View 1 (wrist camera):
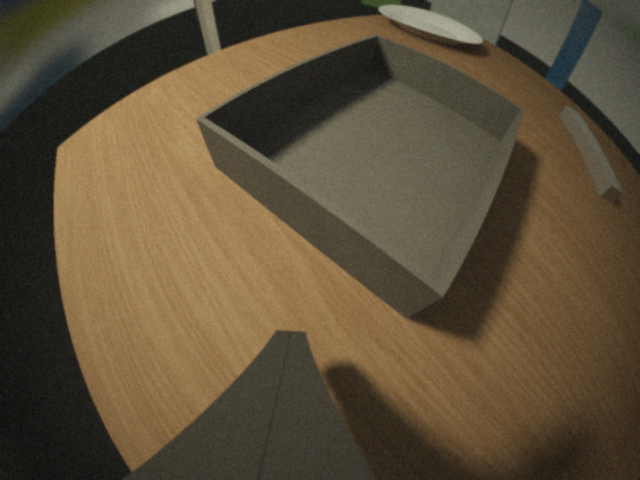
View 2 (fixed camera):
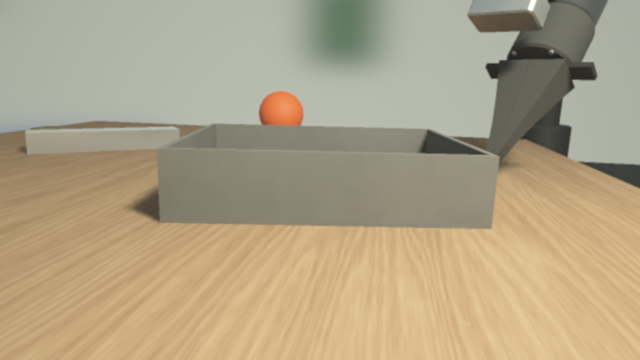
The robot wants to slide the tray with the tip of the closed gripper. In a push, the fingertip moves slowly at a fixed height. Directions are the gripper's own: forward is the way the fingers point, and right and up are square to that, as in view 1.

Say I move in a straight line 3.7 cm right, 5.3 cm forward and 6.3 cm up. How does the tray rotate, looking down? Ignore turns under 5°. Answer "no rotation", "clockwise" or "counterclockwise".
no rotation

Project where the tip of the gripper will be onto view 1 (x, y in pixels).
[369, 184]

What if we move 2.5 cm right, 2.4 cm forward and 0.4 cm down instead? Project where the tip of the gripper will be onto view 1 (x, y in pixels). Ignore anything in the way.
[344, 320]

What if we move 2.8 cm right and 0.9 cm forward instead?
[356, 328]

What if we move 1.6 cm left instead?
[254, 336]

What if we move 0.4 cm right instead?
[300, 339]

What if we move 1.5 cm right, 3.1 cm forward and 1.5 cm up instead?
[327, 279]
